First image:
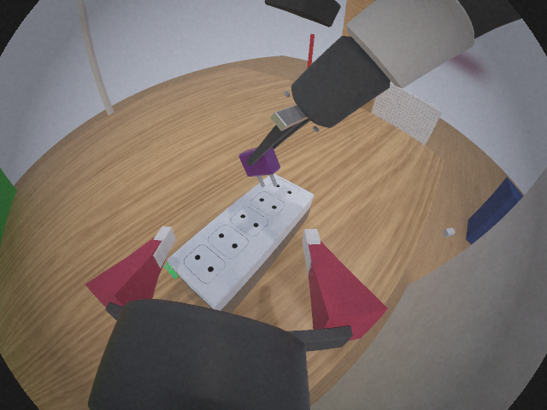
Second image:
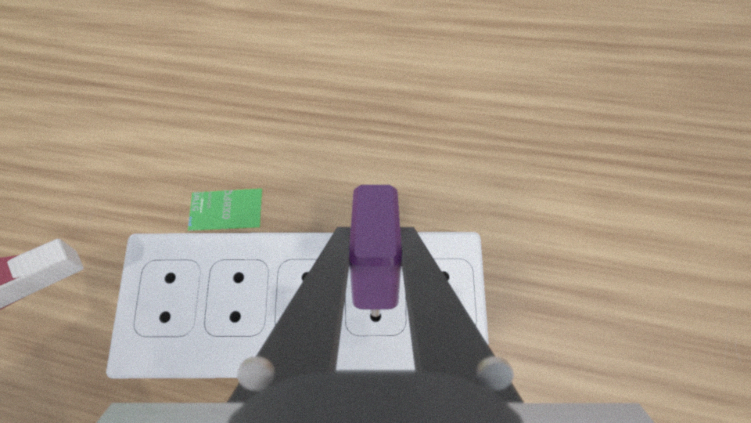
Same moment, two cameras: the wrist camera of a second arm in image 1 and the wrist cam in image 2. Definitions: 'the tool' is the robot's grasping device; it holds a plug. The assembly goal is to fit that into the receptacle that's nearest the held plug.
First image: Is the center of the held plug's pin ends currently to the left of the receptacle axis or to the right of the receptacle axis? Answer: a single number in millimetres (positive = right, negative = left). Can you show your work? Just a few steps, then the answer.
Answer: Tip at (269,186), receptacle at (267,203)
Gap along the axis ≈ 27.4 mm
Pushed straight in, it lands at (267,203)
Its miss has a component of 0.2 px left
Scale that way ≈ 0.83 px/mm
Offset = 0.2 / 0.83 = 0.2 mm
So: -0.2

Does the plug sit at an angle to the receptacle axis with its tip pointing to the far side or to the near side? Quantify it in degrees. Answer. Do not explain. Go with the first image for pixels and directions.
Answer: Near side, 19°

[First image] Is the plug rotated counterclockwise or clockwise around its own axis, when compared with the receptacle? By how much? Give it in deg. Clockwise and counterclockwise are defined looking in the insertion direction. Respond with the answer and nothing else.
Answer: 0°

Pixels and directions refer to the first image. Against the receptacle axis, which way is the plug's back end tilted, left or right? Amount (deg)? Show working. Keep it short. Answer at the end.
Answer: Tip at (269,186)
30 mm back along its center line: (259,161)
If it were straight, that would be at (271,164)
The difference has a component of 13.1 px left
At about 0.97 px/mm, that's 13.1 / 0.97 = 13.5 mm
Its back end leans asin(13.5 / 30) = 27° that way, so its tip points right
So: Left, 27°
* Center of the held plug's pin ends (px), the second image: (375,293)
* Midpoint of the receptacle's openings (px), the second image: (375,296)
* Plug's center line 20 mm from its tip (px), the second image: (375,262)
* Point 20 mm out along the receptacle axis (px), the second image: (375,294)
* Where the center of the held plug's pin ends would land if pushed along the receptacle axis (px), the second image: (375,295)
